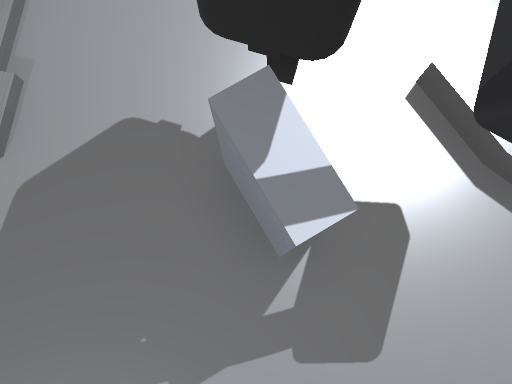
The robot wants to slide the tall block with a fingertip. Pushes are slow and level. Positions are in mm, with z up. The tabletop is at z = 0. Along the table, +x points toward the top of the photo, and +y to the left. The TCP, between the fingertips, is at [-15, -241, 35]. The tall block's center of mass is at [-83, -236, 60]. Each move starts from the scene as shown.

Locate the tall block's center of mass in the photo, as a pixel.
[275, 181]

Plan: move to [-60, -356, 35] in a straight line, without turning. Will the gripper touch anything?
No

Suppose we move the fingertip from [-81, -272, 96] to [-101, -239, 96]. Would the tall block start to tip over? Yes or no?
Yes
